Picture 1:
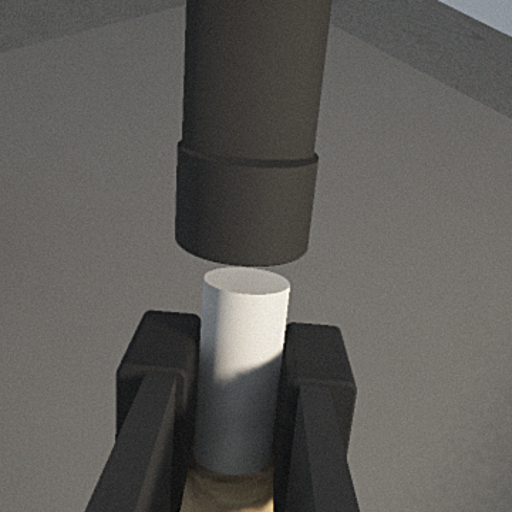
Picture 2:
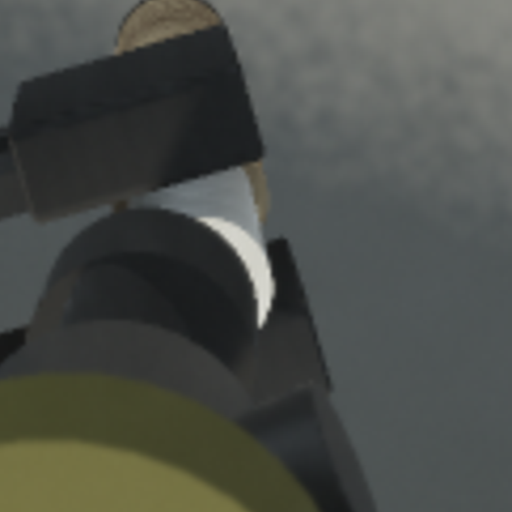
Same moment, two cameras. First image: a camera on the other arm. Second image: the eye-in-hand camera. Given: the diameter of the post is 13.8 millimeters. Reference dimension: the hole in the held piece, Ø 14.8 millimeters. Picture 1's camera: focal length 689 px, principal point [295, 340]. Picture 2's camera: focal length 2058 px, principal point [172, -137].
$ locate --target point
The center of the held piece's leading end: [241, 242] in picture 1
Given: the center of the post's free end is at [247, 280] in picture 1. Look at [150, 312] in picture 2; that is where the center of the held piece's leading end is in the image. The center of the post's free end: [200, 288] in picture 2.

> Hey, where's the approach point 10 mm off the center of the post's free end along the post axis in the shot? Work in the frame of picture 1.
[252, 219]
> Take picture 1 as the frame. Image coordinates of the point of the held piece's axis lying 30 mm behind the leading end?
[258, 24]
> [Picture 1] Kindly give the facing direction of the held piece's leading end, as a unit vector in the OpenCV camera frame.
[-0.11, 0.88, 0.46]
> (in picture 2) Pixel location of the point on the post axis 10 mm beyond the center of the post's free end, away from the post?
[204, 320]
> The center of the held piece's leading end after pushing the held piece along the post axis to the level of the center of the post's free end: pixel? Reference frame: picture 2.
[149, 289]
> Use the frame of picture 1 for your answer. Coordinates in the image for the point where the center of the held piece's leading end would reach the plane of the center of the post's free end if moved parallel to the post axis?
[238, 288]
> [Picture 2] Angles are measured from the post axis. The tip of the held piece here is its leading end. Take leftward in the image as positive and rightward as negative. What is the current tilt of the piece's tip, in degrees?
-5°
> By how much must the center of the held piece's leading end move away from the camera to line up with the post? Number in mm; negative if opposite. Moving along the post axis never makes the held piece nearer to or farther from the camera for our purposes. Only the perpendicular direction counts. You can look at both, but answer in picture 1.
5
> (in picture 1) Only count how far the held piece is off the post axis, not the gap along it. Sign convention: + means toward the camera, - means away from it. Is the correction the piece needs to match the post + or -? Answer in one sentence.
The correction is -.
